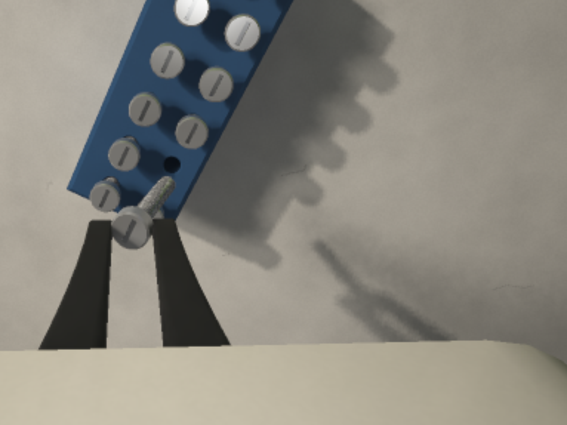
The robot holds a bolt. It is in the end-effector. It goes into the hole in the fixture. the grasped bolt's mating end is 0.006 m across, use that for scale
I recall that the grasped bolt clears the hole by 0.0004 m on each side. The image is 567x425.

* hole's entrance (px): (172, 165)
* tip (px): (167, 184)
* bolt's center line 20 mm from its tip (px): (149, 206)
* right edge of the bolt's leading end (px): (175, 186)
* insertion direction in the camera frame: [0.12, -0.41, 0.90]
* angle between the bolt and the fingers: 19°
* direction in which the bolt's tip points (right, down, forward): [0.31, -0.40, 0.86]
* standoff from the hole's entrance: 31.0 mm
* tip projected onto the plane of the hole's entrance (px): (173, 156)
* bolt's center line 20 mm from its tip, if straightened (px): (162, 206)
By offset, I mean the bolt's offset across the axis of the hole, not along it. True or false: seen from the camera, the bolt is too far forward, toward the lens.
True
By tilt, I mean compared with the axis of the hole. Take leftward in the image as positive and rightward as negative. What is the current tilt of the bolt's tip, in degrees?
-11°
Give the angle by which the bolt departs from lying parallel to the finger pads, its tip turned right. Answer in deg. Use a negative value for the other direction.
19
